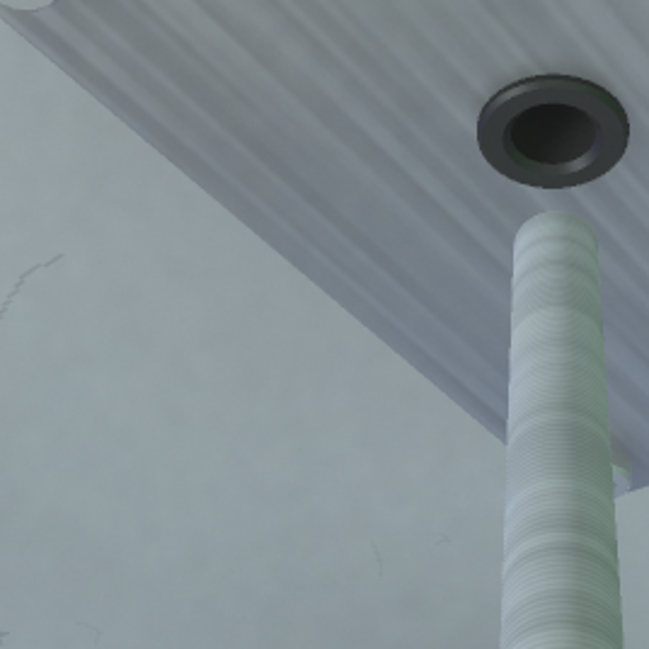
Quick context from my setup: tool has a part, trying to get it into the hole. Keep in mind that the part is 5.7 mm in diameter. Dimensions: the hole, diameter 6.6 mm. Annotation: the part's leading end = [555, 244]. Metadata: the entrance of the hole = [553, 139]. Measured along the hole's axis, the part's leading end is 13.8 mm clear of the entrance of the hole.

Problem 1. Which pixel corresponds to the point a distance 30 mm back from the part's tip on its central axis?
[560, 555]

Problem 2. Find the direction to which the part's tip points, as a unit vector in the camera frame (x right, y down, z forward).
[-0.01, -0.43, 0.90]

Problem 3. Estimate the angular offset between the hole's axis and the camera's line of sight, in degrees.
45°

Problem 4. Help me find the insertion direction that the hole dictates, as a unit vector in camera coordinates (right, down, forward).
[-0.01, -0.68, 0.73]

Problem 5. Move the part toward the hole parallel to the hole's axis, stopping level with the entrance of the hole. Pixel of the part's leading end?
[554, 106]

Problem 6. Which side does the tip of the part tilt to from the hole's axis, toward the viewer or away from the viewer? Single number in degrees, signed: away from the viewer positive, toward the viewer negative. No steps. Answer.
18

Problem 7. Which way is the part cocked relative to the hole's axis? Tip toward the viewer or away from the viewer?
away

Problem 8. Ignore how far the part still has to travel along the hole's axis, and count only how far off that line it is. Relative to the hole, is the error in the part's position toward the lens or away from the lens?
Toward the lens

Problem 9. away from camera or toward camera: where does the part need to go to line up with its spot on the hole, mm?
away from camera, 3.6 mm
